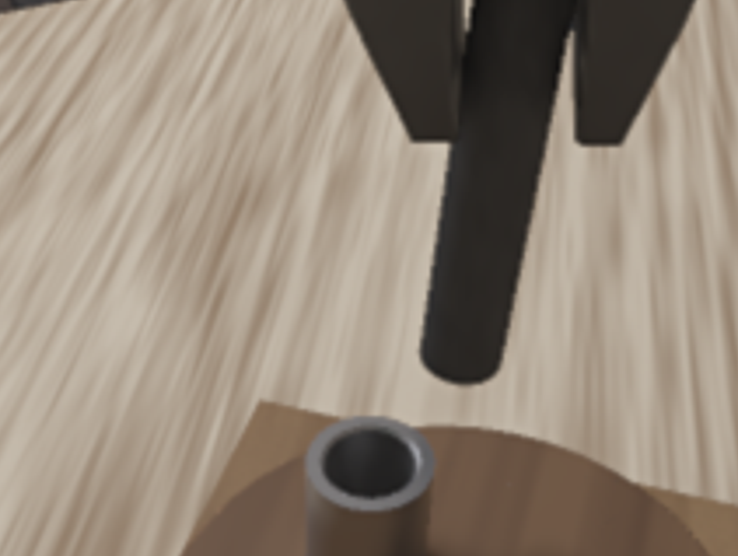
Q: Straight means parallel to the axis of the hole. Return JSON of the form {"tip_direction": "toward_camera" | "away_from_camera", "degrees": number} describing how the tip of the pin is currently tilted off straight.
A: {"tip_direction": "away_from_camera", "degrees": 2}
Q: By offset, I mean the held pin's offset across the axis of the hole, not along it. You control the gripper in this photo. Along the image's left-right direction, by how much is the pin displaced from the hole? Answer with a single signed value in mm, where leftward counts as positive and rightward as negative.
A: -7.2 mm
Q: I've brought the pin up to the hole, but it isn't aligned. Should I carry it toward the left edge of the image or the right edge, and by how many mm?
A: The left edge, 7.2 mm
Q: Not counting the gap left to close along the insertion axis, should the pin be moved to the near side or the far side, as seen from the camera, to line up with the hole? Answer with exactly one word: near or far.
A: near
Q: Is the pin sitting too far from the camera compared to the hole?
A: Yes
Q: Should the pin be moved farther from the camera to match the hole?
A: No
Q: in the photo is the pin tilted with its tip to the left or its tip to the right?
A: left
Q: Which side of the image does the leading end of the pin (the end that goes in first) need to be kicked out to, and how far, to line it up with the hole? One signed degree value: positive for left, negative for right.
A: -3°
